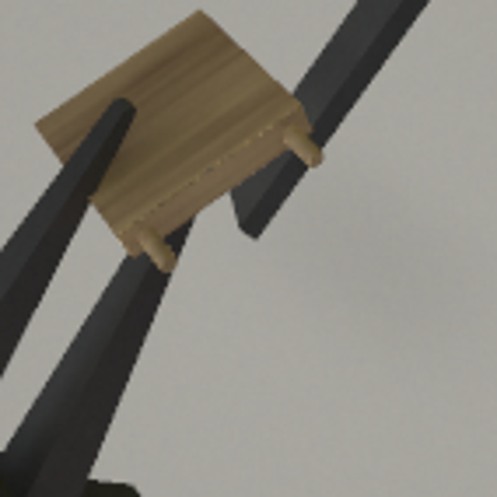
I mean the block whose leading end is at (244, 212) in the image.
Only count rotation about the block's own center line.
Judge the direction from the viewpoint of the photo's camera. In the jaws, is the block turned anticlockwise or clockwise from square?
Clockwise
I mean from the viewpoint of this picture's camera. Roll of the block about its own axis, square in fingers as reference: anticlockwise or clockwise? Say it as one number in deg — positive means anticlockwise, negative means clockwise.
-32
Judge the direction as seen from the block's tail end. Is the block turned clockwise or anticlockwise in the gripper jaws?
Anticlockwise
